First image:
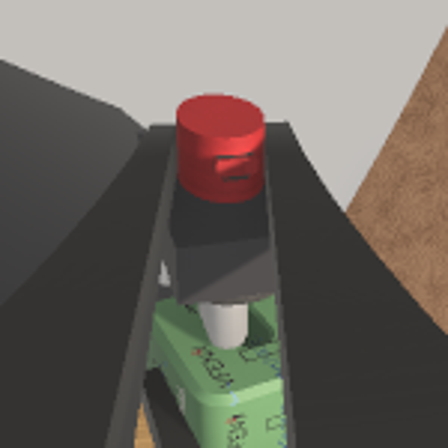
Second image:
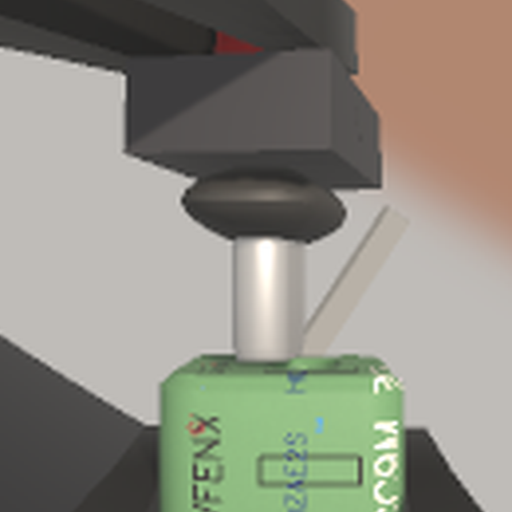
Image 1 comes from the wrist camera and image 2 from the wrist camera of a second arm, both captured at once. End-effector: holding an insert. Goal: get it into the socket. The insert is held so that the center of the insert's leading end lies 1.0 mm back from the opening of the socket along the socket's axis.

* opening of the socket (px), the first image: (239, 320)
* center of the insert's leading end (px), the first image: (221, 326)
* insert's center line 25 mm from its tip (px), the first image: (220, 242)
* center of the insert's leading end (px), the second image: (270, 357)
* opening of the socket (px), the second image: (303, 362)
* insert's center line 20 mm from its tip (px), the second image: (270, 230)
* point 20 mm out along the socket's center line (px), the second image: (303, 237)
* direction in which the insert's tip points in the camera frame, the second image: [0.00, 0.97, -0.26]
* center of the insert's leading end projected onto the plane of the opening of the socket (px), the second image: (270, 363)
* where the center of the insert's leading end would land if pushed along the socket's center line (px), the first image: (221, 329)
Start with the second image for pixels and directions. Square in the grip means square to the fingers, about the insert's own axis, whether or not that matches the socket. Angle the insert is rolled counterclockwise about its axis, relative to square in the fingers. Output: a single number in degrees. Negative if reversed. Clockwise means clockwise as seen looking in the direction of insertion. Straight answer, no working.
+15
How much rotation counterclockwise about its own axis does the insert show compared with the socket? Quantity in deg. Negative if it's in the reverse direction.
-11
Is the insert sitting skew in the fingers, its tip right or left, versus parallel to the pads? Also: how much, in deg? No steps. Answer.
1° left
